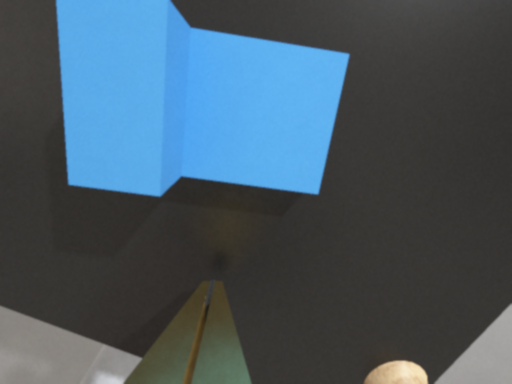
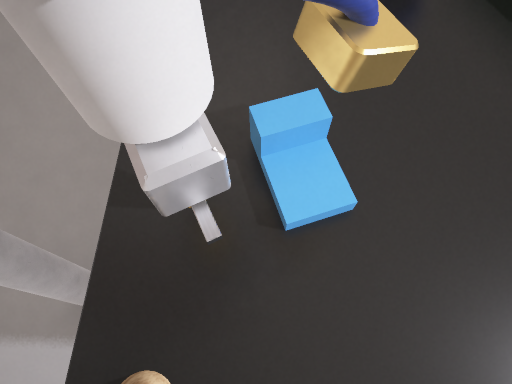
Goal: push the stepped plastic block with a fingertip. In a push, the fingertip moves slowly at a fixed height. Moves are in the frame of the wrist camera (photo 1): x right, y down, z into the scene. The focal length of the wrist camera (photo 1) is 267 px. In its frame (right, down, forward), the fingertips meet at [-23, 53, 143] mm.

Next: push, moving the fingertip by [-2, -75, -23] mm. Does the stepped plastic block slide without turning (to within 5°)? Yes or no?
Yes

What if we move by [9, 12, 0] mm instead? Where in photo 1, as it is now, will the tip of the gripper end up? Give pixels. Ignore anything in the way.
[231, 313]

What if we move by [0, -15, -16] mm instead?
[208, 273]
